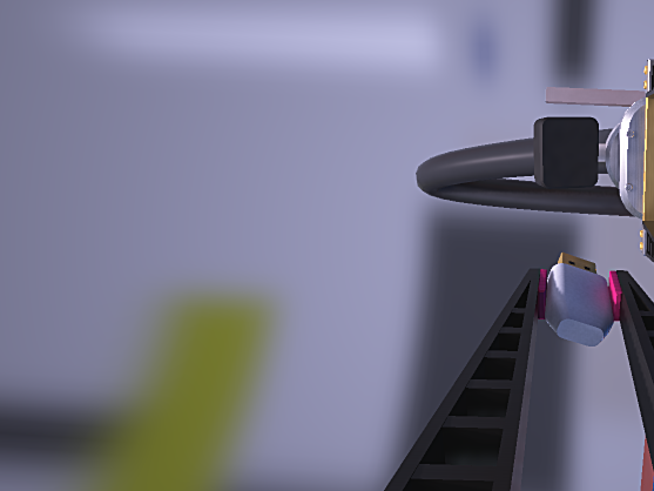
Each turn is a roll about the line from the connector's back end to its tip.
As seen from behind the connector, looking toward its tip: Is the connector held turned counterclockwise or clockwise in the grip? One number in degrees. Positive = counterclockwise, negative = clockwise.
-19.4
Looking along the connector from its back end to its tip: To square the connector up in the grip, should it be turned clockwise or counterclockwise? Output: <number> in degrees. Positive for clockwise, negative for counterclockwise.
-19.4
